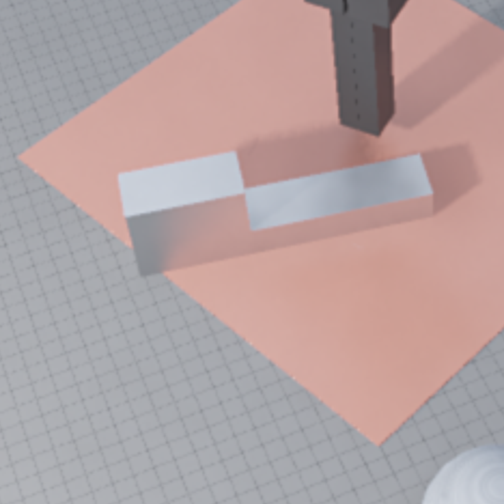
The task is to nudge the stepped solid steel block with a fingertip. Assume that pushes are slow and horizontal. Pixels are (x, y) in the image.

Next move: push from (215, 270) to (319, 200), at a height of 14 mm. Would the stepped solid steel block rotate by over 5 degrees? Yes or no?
Yes

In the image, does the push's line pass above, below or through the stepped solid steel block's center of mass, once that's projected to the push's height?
Below it

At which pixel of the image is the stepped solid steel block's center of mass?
(245, 210)

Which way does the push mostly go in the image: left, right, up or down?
right
